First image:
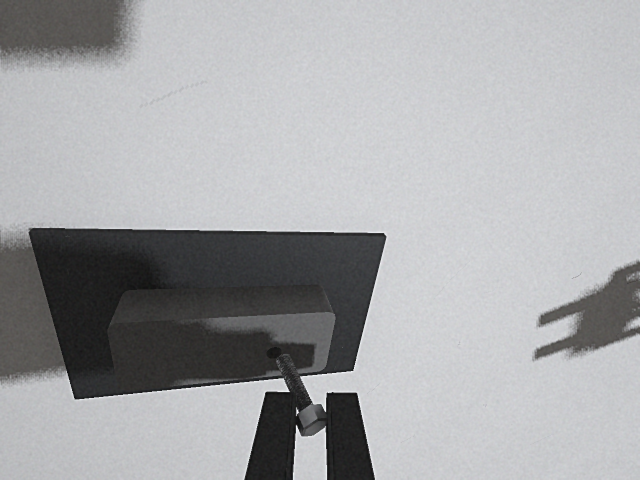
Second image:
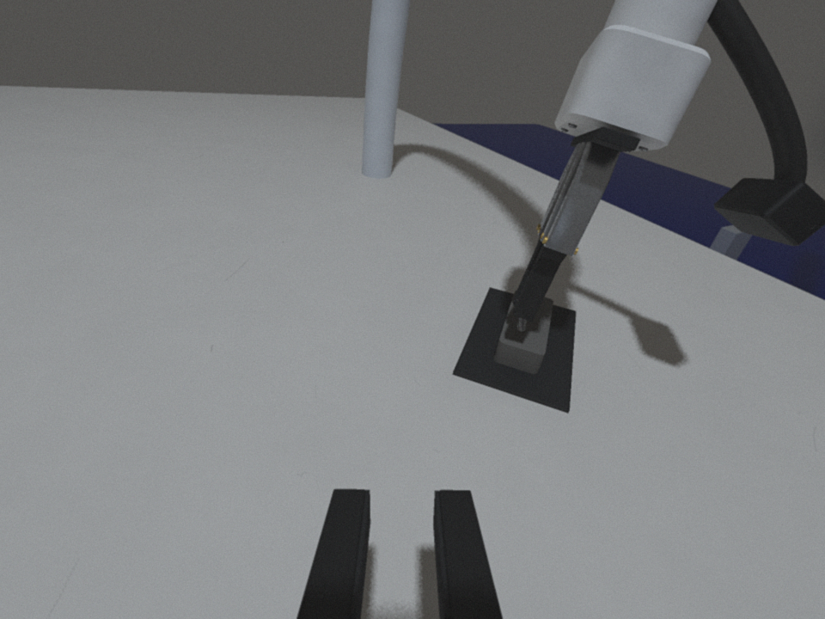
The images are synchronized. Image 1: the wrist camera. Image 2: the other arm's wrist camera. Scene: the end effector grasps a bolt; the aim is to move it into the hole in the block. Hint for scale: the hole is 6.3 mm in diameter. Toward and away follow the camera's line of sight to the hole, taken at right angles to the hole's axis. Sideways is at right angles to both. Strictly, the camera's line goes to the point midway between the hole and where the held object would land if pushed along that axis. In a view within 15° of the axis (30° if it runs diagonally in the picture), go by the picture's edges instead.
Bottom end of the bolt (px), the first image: (282, 358)
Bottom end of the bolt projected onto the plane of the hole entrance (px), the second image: (520, 331)
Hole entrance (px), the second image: (521, 329)
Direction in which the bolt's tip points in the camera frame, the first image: [-0.45, -0.56, 0.69]
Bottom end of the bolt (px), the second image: (521, 328)
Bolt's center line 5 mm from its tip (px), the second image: (521, 324)
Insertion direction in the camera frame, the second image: [-0.10, 0.81, 0.57]
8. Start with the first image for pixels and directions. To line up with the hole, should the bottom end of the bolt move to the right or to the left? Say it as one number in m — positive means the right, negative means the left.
-0.0029
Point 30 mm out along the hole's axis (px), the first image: (285, 420)
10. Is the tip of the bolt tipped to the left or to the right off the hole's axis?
Left
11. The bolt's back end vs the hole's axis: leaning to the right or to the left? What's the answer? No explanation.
Right
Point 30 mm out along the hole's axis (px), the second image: (532, 296)
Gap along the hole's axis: 0.0027 m
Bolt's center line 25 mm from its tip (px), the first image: (309, 415)
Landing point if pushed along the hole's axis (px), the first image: (281, 353)
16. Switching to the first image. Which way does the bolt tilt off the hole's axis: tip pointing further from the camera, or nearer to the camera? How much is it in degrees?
Nearer, 10 degrees
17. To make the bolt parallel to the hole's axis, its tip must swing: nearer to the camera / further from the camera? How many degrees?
Further, 10 degrees
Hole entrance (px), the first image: (274, 352)
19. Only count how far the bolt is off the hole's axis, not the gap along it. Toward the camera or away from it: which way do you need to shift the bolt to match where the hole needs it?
Toward
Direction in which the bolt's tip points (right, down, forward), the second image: [0.11, 0.69, 0.72]
